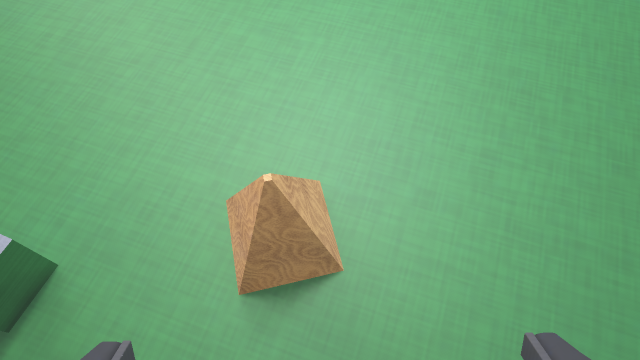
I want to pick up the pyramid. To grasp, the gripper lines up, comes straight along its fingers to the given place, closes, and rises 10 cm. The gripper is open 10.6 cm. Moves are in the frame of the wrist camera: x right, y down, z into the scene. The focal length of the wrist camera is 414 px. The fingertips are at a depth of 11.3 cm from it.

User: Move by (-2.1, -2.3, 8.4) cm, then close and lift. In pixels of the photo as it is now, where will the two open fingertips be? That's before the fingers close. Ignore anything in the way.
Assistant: (168, 230) and (390, 225)

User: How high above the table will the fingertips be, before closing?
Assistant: 1.8 cm

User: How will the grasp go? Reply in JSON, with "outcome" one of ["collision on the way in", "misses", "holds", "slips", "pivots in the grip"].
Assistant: {"outcome": "holds"}

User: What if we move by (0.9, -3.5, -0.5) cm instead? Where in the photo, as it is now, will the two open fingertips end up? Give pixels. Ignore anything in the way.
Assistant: (160, 225) and (565, 216)

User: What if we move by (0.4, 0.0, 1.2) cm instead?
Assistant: (165, 334) and (514, 327)

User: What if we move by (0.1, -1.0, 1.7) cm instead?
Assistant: (162, 296) and (500, 289)

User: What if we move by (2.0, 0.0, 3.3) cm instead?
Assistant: (232, 312) and (533, 306)
